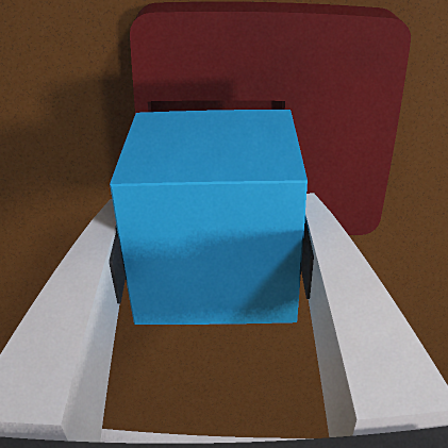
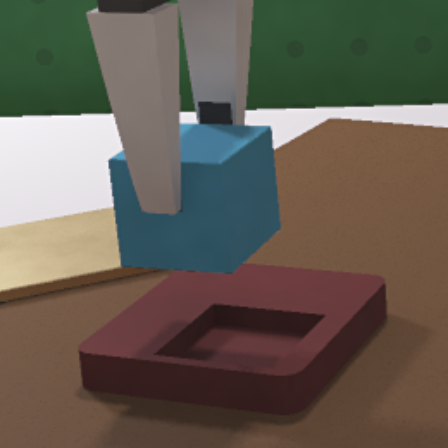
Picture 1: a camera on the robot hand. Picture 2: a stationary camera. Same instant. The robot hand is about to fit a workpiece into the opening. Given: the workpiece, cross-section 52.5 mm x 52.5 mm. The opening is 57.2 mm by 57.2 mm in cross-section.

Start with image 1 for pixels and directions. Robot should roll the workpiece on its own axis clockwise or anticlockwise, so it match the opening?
clockwise

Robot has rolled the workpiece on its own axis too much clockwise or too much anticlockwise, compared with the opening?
anticlockwise

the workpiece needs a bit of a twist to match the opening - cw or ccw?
cw

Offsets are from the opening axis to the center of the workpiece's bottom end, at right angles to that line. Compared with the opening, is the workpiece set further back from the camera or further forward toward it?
Further forward

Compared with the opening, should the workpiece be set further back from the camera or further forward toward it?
Further back

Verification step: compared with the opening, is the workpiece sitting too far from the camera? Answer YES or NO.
NO
